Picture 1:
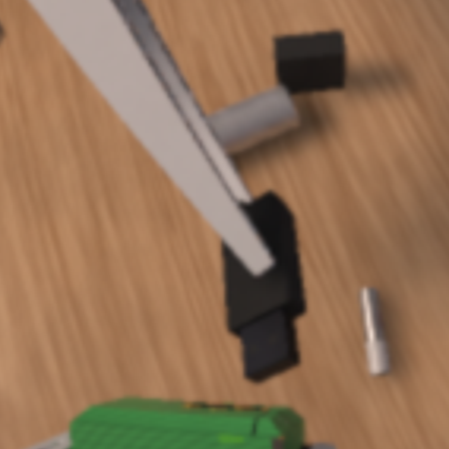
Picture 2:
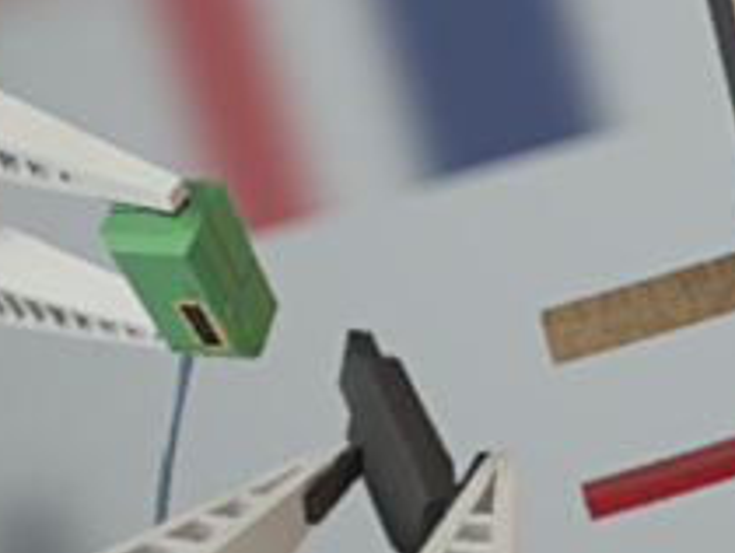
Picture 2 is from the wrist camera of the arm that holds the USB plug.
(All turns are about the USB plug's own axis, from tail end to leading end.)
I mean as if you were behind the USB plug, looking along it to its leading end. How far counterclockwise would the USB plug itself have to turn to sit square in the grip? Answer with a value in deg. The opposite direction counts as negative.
22
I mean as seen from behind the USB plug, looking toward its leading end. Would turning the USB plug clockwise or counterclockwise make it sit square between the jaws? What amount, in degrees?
Counterclockwise, 22°
